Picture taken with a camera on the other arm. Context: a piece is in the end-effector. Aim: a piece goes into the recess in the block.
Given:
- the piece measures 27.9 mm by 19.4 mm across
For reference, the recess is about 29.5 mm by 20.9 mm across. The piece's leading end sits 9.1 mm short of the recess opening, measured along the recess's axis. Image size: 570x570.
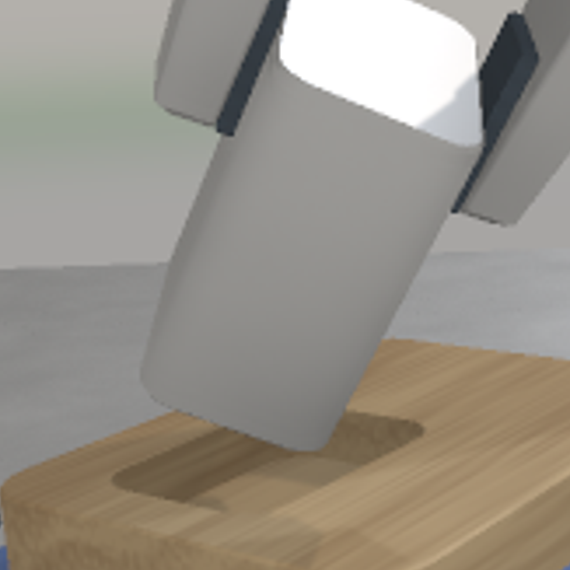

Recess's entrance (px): (274, 452)
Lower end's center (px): (245, 348)
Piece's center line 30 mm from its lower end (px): (359, 102)
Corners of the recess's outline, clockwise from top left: (90, 482), (286, 400), (442, 425), (258, 519)
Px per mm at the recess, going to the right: 10.1
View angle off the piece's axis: 56°
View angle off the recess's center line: 71°
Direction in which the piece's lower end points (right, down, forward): [-0.43, 0.73, 0.53]
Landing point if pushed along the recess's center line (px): (252, 432)
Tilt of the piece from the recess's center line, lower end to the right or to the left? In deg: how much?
Left, 24°
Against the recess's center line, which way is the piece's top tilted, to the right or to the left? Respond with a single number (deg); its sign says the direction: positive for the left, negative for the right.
-24
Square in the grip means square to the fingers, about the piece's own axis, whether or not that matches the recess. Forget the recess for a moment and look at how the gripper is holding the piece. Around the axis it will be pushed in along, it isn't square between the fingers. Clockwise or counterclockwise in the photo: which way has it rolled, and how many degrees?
clockwise, 7 degrees
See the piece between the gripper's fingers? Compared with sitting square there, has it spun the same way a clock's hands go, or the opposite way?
It has spun the same way as a clock's hands, by 7°.
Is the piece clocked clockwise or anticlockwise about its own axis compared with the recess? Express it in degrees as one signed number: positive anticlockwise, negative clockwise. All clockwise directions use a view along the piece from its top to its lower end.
38
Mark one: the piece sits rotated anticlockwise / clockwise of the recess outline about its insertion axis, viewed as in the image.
anticlockwise
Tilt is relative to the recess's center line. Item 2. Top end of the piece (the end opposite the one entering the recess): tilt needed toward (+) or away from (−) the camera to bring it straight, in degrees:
-24°
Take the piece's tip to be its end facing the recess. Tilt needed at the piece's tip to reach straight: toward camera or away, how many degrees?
Toward, 24°
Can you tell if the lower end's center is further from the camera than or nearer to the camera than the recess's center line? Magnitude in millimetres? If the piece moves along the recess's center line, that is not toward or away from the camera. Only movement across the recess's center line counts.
Further, 7.3 mm
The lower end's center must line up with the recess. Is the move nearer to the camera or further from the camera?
Nearer
